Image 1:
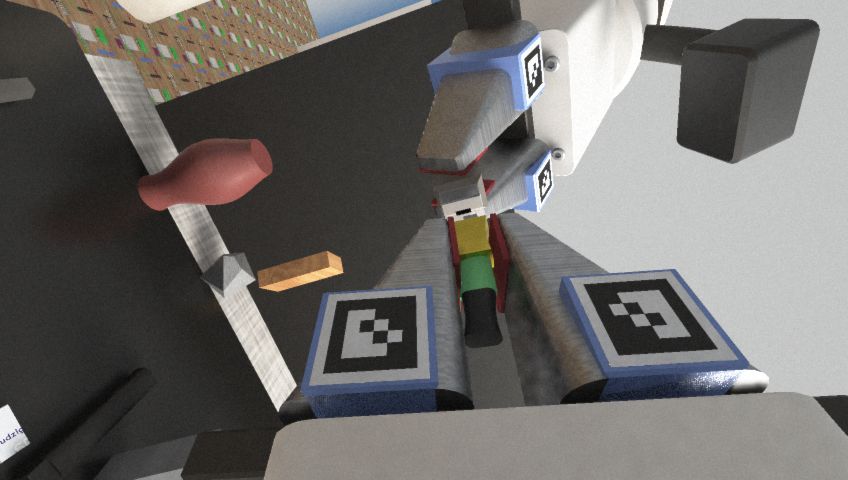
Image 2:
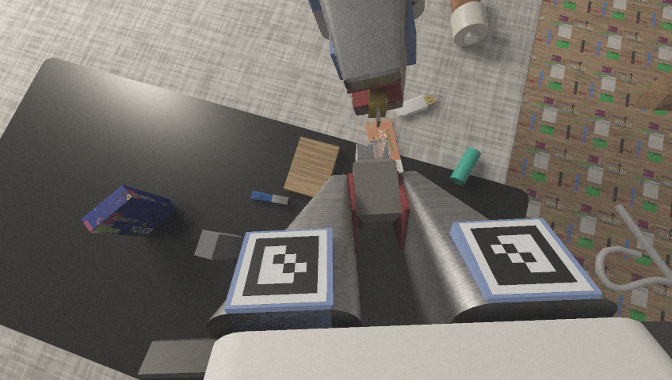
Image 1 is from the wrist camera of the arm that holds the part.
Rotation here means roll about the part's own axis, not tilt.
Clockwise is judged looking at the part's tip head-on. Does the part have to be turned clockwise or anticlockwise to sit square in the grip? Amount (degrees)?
anticlockwise, 12.4°
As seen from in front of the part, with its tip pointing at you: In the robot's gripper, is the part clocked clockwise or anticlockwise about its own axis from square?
clockwise
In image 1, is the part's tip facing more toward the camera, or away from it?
away
